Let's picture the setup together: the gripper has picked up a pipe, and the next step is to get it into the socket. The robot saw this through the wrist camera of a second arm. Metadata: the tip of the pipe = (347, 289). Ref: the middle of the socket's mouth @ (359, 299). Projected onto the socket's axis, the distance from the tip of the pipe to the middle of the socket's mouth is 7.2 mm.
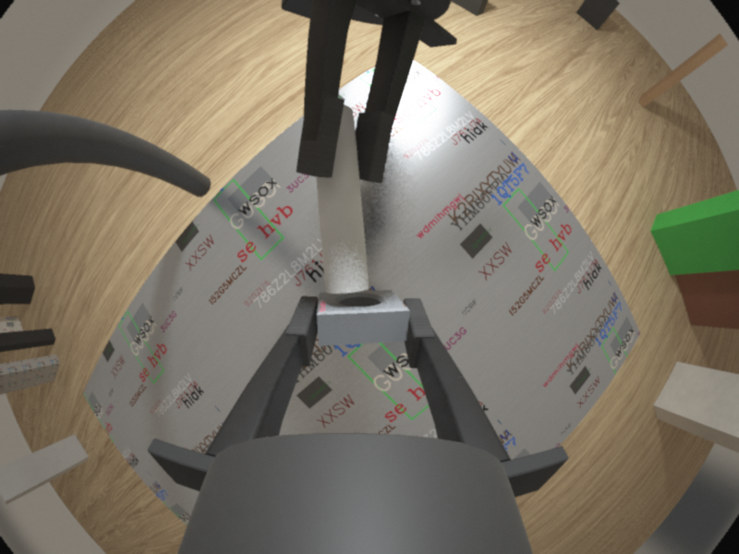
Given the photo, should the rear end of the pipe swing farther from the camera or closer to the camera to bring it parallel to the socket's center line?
Closer
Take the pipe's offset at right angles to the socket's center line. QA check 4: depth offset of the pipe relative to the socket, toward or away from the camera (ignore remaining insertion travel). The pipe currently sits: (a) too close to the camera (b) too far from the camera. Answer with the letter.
a
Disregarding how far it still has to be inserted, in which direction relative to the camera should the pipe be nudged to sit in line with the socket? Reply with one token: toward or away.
away
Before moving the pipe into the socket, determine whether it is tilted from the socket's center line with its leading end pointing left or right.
Right
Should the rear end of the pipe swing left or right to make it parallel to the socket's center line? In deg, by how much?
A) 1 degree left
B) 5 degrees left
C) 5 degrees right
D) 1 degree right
C
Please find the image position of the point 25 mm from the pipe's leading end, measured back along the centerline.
(343, 243)
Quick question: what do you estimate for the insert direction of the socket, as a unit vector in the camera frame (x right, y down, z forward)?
[0.00, 0.98, 0.21]
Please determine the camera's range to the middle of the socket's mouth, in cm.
15.7 cm
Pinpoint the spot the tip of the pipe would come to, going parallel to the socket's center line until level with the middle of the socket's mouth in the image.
(347, 302)
